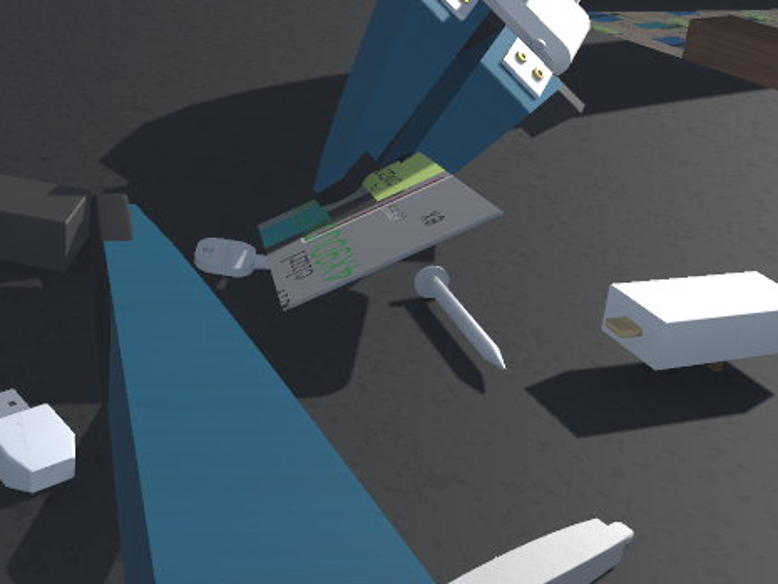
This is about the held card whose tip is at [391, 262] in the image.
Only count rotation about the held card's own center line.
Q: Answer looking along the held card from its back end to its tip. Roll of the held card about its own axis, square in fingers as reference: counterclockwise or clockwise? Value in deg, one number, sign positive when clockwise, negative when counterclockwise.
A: -16
